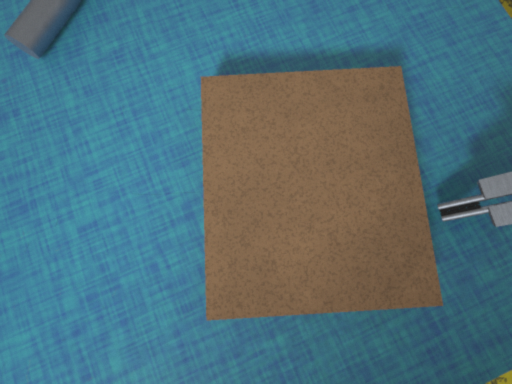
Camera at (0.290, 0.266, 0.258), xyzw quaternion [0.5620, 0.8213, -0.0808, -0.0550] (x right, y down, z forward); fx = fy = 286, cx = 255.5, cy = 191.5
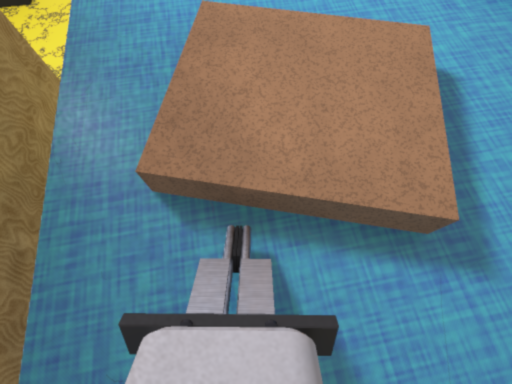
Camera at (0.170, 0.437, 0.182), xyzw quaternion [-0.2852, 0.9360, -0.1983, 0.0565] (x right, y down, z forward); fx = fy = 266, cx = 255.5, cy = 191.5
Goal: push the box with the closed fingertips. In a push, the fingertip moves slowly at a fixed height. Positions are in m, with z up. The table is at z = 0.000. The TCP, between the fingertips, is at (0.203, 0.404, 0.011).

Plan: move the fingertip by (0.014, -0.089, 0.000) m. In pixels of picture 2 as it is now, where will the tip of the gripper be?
(290, 131)

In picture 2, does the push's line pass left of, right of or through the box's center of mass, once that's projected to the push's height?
Through it

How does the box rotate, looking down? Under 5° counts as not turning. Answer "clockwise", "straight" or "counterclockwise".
straight
